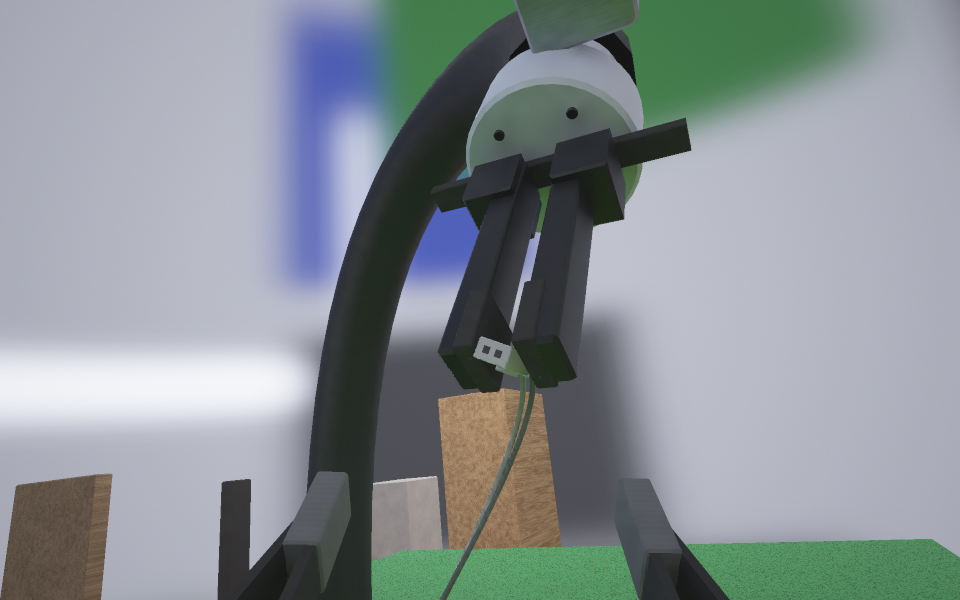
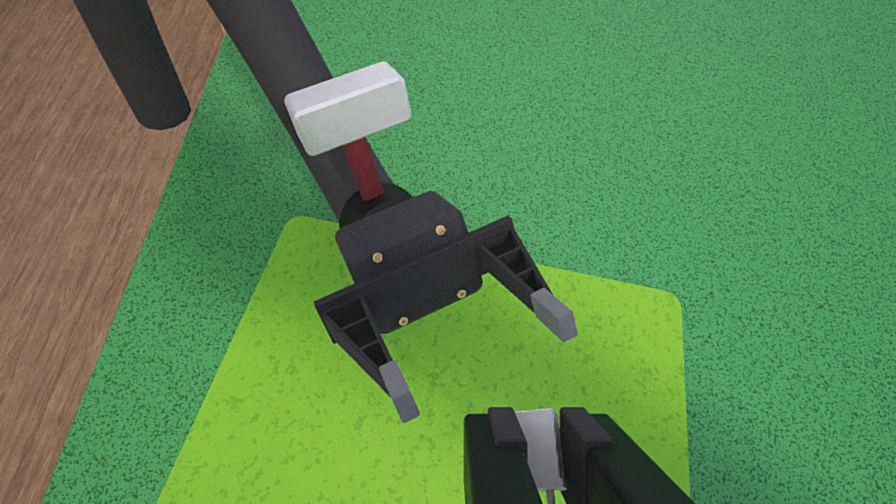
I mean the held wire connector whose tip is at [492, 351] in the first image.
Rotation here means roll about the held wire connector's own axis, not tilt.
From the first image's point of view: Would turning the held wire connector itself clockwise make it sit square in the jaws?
No
